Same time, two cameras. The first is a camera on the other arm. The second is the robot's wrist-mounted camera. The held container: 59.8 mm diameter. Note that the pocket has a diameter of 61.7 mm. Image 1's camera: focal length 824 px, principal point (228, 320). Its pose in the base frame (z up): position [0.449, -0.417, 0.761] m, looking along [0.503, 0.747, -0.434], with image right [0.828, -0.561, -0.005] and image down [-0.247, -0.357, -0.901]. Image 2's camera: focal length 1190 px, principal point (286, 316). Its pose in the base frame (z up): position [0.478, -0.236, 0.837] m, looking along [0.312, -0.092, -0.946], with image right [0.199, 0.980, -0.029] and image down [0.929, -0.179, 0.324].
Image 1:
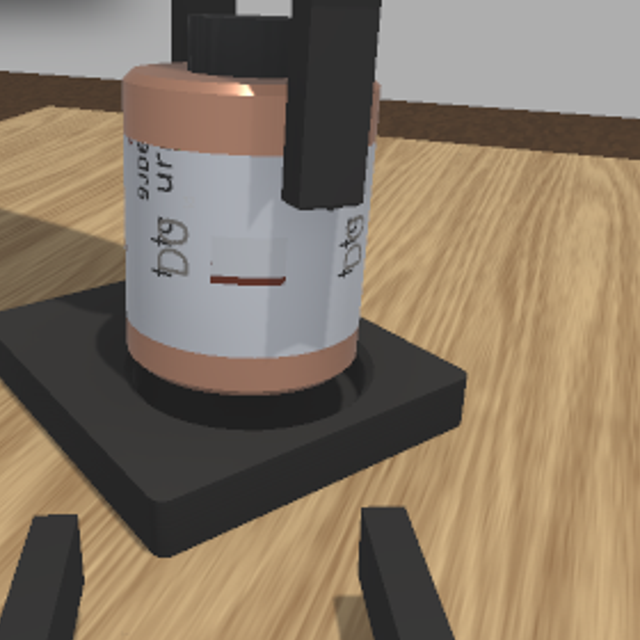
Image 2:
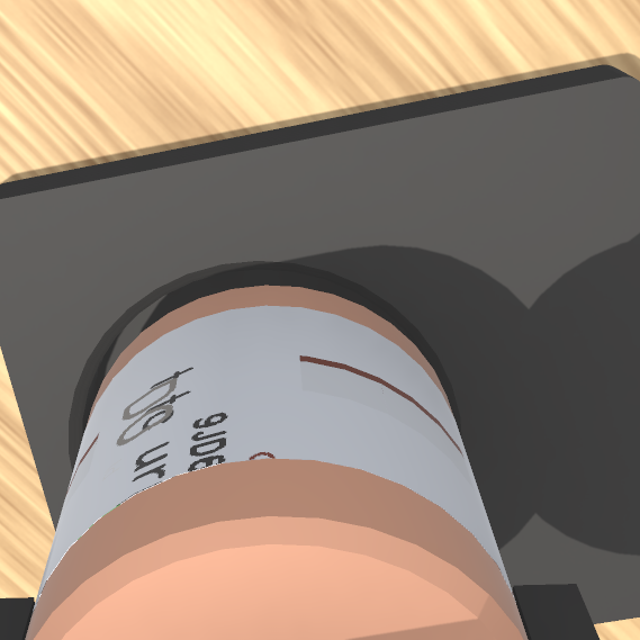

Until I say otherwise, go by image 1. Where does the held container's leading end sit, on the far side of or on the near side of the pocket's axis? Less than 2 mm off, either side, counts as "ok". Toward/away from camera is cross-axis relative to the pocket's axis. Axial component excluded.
ok

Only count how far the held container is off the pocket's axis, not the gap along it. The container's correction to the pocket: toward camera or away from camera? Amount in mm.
Toward camera, 0.6 mm.

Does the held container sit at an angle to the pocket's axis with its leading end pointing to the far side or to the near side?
Near side

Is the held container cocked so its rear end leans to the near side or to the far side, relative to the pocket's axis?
Far side

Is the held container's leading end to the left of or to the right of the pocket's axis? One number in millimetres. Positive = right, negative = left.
-1.9

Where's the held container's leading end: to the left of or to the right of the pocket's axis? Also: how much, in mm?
1.9 mm left

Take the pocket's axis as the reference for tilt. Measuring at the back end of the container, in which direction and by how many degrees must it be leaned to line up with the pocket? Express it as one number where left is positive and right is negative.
+2°

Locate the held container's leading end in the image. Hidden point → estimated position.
(241, 347)

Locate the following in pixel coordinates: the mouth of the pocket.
(248, 361)

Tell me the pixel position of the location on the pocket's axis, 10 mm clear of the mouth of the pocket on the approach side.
(248, 327)

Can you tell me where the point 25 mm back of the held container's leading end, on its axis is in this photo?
(244, 256)

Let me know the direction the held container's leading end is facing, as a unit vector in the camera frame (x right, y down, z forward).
[-0.03, 0.93, 0.37]

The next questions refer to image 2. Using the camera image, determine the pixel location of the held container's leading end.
(271, 452)

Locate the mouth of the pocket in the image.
(264, 450)

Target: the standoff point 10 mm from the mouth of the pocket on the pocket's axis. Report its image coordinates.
(261, 477)

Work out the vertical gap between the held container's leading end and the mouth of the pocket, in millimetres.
3.9

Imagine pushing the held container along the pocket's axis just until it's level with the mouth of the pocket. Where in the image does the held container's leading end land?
(272, 442)

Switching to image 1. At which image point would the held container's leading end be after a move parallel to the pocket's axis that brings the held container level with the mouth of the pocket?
(241, 360)
